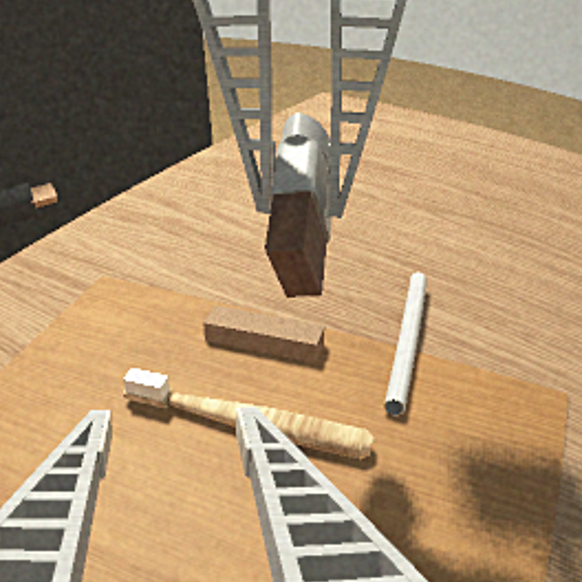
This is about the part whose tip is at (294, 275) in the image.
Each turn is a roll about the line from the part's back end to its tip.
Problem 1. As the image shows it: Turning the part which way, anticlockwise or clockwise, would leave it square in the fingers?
clockwise
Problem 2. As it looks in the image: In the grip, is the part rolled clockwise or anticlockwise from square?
anticlockwise
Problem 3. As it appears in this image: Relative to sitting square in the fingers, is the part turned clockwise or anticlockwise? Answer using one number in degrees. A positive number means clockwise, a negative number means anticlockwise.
-11
